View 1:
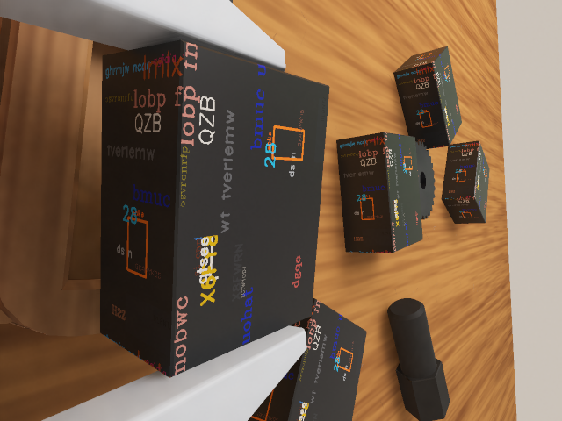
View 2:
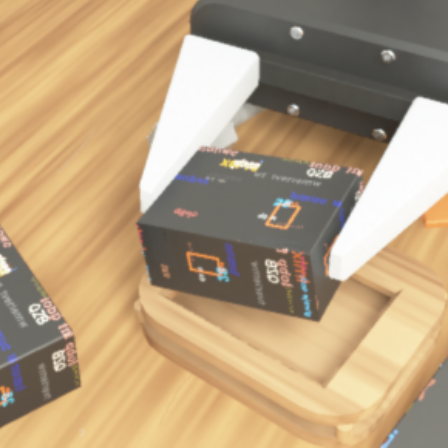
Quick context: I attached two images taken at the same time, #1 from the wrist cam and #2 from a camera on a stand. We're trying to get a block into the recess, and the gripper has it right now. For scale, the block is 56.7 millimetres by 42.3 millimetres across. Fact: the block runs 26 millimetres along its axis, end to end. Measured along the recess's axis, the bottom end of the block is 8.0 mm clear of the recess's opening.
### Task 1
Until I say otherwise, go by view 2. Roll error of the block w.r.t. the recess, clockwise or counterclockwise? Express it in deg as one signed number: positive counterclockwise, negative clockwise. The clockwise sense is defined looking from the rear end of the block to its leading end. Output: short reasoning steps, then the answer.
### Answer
Across its leading end, its midline runs from (183, 244) to (345, 276)
Matched to the recess, that would run from (192, 235) to (337, 287)
So it's rolled about 11° counterclockwise
Final answer: 11
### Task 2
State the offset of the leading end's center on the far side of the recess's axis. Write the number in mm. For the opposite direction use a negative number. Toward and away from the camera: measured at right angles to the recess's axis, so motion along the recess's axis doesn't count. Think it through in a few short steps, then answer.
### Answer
View 2: leading end at (261, 260), recess at (281, 290)
View 1: leading end at (184, 196), recess at (168, 166)
Let g be the gap along the axis, d the offset away from view 2's camera, and s the offset to the right in view 2
s ≈ -6.8 mm
In view 2 it looks 9.2 mm out along the axis: 0.67 g + 0.74 d + 0.01 s = 9.2
In view 1 it looks 2.2 mm out along the axis: 0.62 g - 0.76 d - 0.18 s = 2.2
Solving: g = 8.0 mm, d = 5.3 mm
Final answer: 5.3
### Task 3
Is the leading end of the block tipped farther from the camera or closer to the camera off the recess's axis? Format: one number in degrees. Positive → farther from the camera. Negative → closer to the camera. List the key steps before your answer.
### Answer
Leading end at (261, 260)
20 mm back along its center line: (252, 209)
If it were straight, that would be at (262, 213)
The difference has a component of 5.0 px farther from the camera
At about 2.27 px/mm, that's 5.0 / 2.27 = 2.2 mm
Its rear end leans asin(2.2 / 20) = 6° that way, so its leading end points closer to the camera
Final answer: -6
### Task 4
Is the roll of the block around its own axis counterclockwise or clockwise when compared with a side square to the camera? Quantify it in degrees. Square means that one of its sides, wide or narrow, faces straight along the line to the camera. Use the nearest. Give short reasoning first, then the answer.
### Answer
Across its leading end, its midline runs from (183, 244) to (345, 276)
Square to the camera, that would run from (172, 275) to (349, 245)
So it's rolled about 31° clockwise
Final answer: clockwise, 31°
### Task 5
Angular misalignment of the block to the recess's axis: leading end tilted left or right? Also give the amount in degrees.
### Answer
right, 8°
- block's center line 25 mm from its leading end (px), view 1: (260, 210)
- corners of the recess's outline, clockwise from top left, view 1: (99, 21), (233, 89), (222, 279), (72, 280)
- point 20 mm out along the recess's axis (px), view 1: (223, 156)
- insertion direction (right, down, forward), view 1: [-0.79, 0.04, 0.61]
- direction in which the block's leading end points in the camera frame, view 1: [-0.77, -0.13, 0.63]
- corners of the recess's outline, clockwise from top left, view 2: (166, 292), (247, 214), (395, 288), (322, 381)
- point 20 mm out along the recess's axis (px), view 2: (283, 245)
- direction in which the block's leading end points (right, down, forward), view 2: [0.13, 0.86, 0.49]
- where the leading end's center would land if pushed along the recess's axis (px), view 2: (260, 277)
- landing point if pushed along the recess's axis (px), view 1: (164, 198)
